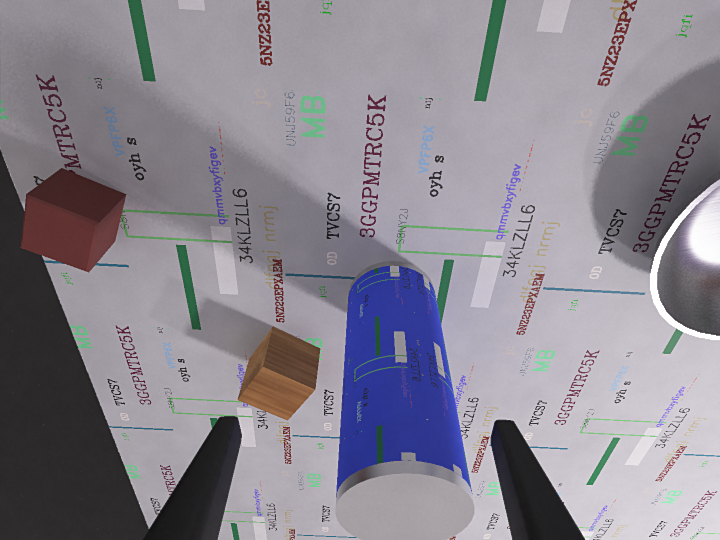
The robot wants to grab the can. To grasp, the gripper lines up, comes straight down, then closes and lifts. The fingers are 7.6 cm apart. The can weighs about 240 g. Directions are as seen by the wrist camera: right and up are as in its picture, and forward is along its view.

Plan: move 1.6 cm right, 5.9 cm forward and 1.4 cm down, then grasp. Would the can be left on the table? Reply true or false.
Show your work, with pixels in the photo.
Open fingertips: [312, 415] and [491, 417]
Their height above the table: 10.0 cm
Way in: clear.
The fingers overlap it by 3.4 cm from their tips.
Width at the pads: 5.0 cm
Once gripped, the pads press on it about 15° from head-on.
Weight: about 240 g
Center of mass: [396, 380], 1.4 cm horizontally from the middle of where it's gripped
The pads can hold that.
Answer: false

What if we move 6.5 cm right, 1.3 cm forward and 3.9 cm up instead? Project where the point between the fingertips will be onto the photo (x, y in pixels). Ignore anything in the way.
[563, 297]

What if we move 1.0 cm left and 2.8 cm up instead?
[331, 335]

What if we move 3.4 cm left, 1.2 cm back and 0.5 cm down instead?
[244, 462]

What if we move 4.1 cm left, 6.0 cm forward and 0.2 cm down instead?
[268, 385]

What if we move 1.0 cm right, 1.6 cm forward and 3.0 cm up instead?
[394, 322]

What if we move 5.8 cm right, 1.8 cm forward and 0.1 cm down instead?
[536, 413]

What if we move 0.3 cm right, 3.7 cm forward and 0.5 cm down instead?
[373, 408]

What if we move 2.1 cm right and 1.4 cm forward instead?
[427, 414]
